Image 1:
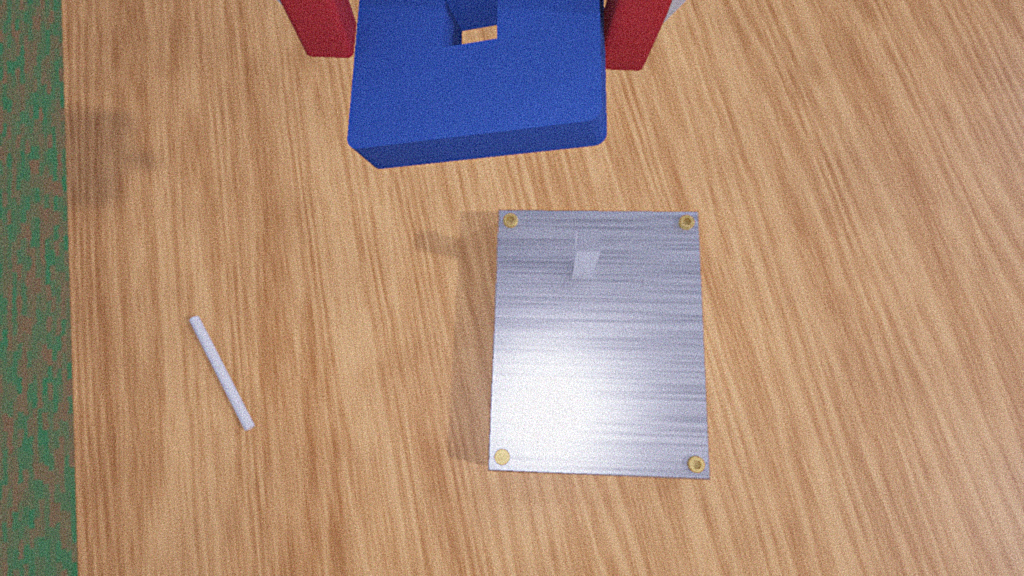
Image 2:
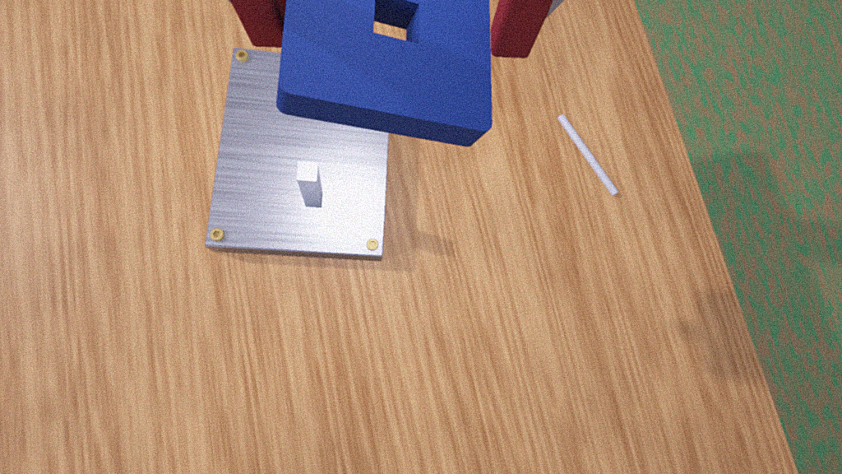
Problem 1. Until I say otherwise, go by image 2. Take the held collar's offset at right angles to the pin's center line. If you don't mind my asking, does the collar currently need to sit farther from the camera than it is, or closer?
farther
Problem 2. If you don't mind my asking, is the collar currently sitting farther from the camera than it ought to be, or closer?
closer
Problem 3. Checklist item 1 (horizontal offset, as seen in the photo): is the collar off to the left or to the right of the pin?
Right
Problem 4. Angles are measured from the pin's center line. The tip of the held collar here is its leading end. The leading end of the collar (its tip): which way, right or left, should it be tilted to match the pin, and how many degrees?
Right, 12°
